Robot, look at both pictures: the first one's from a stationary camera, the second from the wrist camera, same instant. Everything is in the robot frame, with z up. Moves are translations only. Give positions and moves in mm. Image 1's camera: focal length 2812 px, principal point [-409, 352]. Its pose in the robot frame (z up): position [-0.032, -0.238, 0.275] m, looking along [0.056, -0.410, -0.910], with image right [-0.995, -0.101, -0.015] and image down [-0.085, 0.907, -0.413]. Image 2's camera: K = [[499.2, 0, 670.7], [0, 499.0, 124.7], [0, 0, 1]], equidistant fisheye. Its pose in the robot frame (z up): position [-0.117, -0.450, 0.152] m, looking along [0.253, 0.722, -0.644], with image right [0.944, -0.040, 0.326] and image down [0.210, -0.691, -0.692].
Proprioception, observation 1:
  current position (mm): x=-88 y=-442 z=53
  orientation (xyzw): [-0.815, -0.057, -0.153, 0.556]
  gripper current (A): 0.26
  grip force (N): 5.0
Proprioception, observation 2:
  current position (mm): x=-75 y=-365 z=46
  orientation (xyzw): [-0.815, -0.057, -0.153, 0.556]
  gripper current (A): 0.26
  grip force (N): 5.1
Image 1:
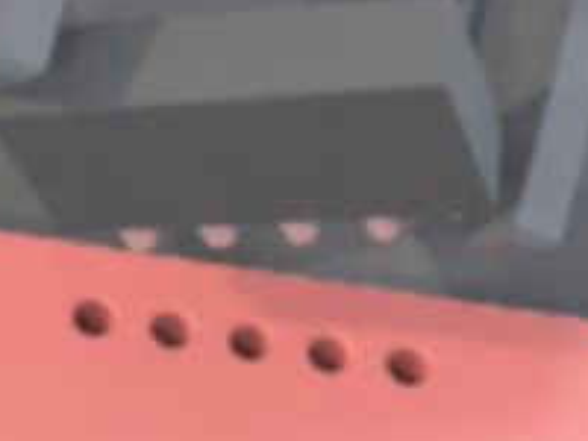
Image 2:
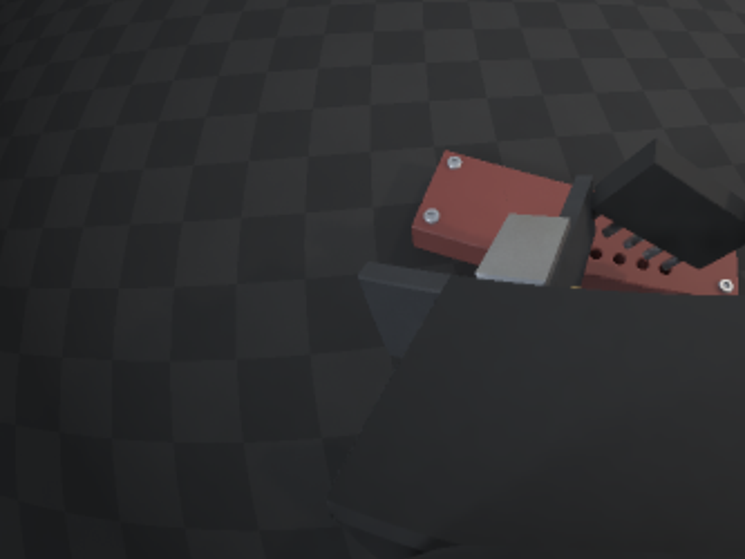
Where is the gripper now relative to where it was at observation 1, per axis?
x=13 y=77 z=-7

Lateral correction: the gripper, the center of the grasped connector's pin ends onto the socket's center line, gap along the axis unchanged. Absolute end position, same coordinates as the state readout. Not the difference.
x=-73 y=-360 z=46
